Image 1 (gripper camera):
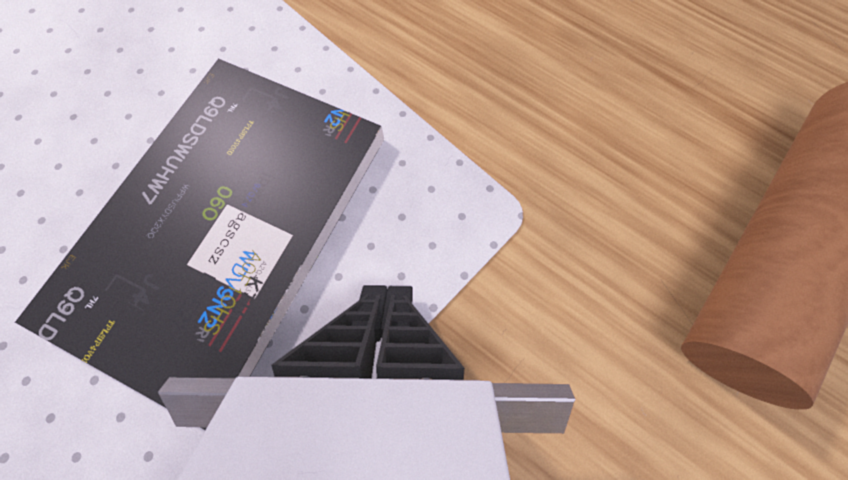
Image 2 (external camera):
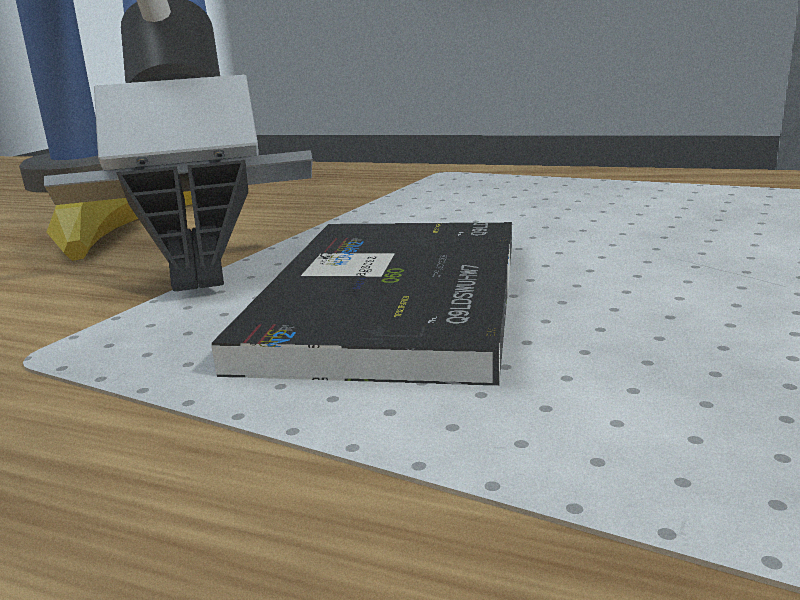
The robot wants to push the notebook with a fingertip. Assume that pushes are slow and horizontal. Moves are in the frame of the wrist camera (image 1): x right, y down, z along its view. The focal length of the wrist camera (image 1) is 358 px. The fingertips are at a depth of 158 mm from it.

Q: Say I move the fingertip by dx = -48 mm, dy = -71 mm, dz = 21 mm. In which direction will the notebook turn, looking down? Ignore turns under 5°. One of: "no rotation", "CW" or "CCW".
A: CCW

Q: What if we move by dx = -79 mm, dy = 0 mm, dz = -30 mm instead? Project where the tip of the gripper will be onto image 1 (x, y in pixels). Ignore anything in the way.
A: (159, 303)
